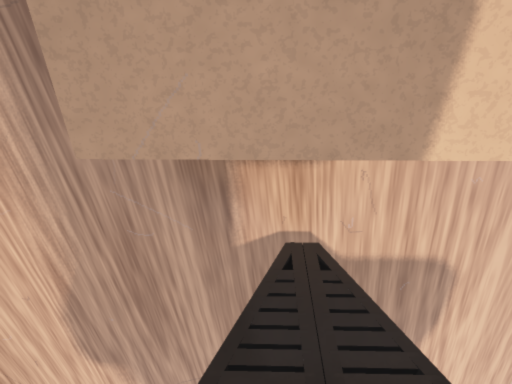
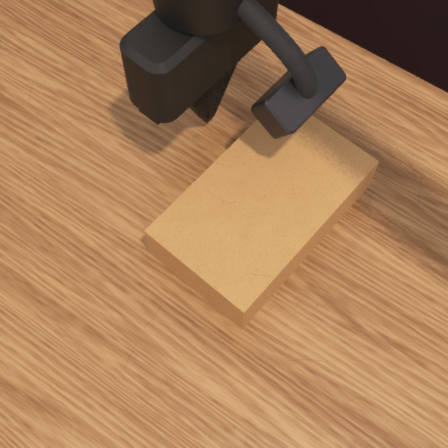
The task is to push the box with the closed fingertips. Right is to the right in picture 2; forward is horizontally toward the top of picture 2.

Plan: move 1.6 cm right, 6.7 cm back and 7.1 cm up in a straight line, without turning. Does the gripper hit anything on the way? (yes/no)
no
